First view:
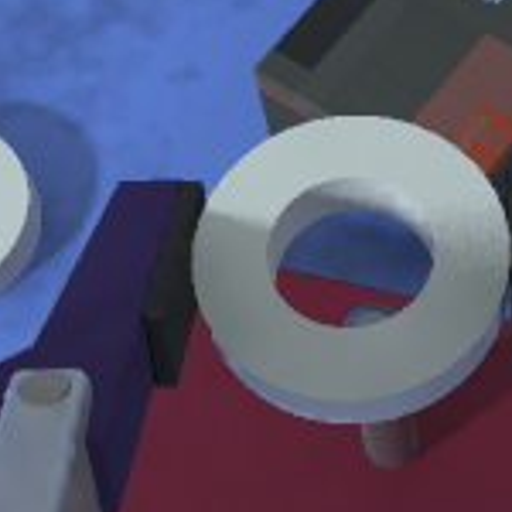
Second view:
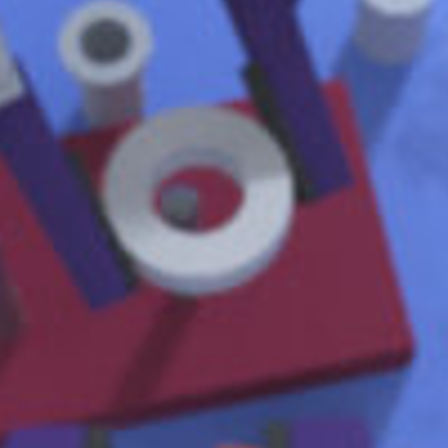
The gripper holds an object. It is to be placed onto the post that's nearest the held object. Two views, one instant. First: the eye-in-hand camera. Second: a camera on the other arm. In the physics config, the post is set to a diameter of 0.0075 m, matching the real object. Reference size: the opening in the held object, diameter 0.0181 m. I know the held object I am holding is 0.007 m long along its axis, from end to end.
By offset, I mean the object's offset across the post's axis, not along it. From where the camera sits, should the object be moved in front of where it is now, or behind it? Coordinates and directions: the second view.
behind
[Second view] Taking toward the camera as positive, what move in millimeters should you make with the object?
-3.7 mm
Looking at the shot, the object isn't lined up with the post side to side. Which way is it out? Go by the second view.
Right
